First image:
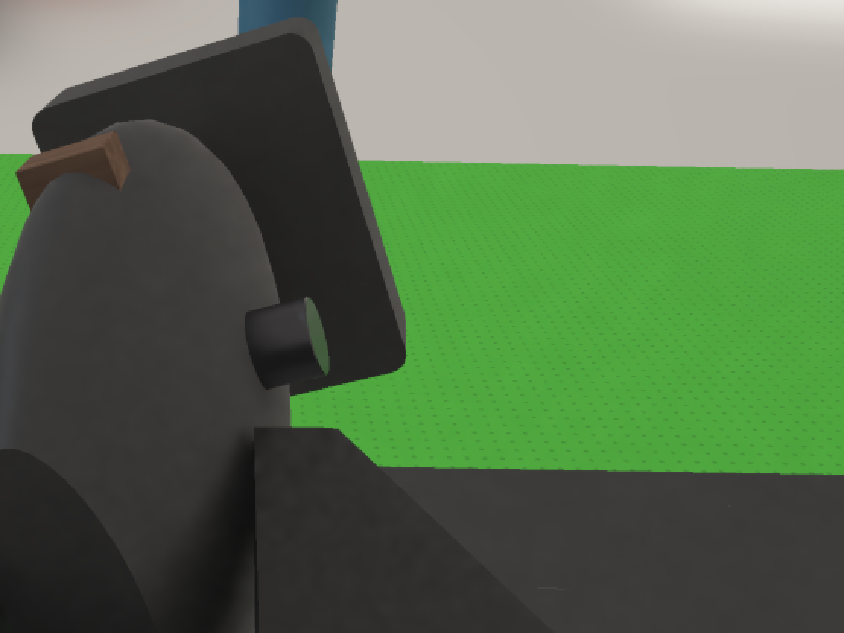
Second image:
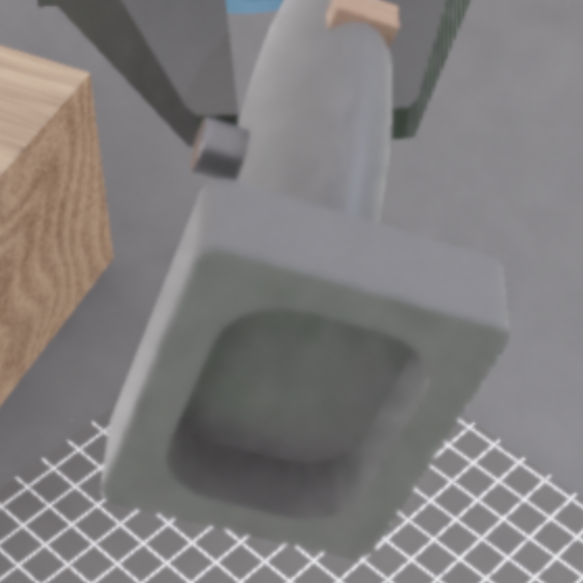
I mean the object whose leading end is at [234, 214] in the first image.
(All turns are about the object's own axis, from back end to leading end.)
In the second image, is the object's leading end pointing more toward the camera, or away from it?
Toward
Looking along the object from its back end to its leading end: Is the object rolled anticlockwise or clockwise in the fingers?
Anticlockwise
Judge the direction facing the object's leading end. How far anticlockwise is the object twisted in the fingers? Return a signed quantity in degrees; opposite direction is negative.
-18.4
